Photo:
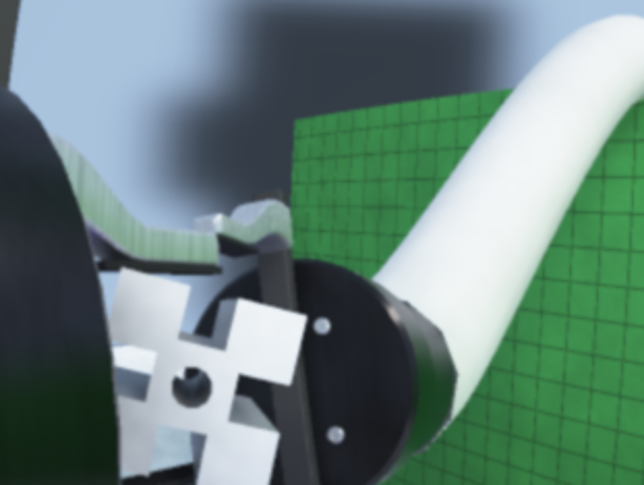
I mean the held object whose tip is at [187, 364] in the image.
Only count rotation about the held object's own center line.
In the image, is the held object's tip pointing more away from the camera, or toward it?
away
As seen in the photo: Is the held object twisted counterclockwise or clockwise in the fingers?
clockwise
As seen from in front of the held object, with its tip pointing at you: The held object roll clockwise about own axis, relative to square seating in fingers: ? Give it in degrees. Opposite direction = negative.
-14
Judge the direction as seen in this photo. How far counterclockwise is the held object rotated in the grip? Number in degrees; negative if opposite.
-14
